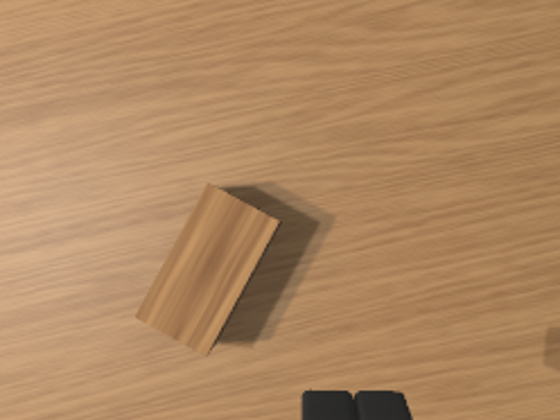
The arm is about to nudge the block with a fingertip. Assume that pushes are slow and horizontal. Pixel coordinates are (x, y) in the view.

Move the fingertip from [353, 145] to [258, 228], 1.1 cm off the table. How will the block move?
It slides along with almost no turn.
